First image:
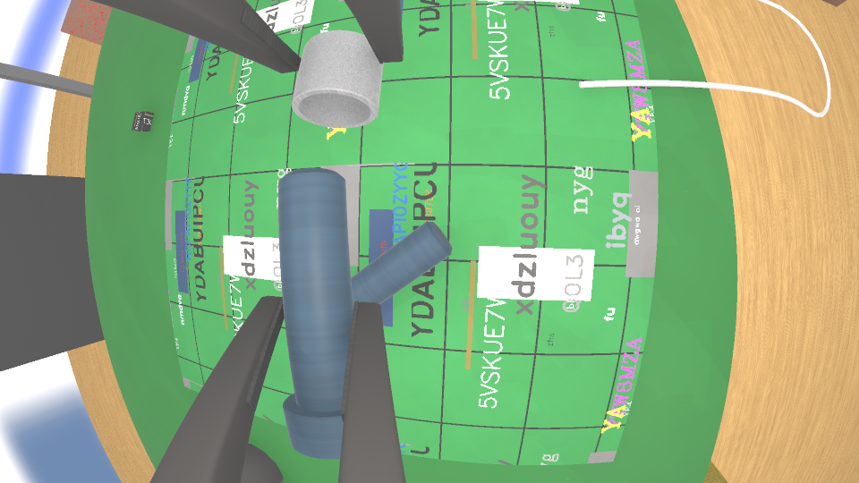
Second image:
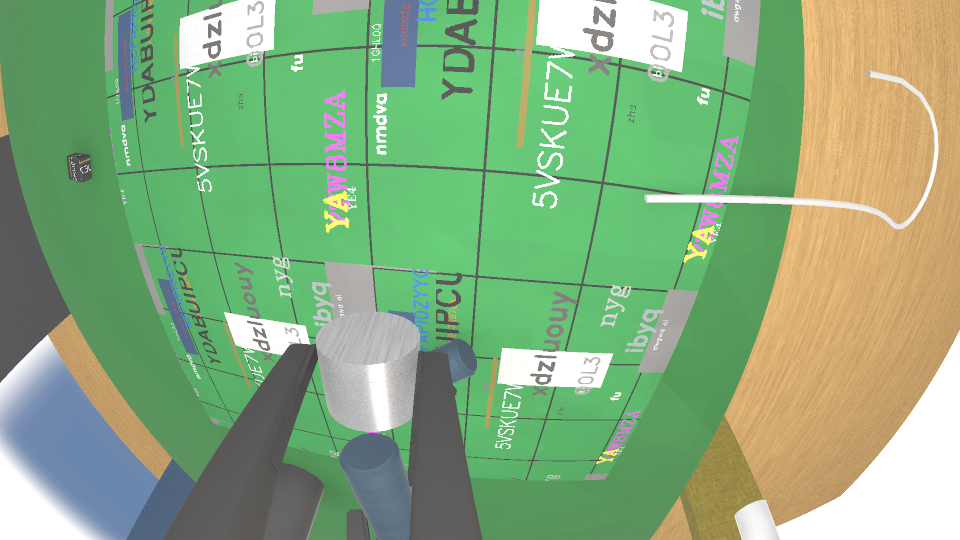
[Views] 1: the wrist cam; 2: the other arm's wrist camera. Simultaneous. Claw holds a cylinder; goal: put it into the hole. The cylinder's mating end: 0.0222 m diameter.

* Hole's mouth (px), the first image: [334, 111]
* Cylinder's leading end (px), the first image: [312, 176]
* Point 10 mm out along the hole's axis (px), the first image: [330, 137]
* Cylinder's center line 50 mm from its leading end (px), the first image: [321, 333]
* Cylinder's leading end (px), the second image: [367, 450]
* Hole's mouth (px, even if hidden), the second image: [373, 399]
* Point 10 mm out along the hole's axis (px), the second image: [376, 422]
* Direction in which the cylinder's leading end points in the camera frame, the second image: [-0.06, -0.94, -0.35]
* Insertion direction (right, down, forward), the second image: [0.06, -0.94, -0.33]
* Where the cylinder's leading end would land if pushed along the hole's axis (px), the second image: [359, 400]
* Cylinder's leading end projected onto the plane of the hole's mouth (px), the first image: [321, 110]
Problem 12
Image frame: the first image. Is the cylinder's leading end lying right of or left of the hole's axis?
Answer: Left
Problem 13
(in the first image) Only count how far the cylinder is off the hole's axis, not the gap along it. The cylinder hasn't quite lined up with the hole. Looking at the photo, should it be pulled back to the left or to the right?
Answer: It should be pulled back to the right.
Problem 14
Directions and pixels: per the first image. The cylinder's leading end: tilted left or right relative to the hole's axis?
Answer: Left
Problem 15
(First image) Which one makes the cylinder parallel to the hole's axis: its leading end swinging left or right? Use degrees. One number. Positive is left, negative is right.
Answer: -7
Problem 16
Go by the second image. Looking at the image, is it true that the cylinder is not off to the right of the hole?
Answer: Yes
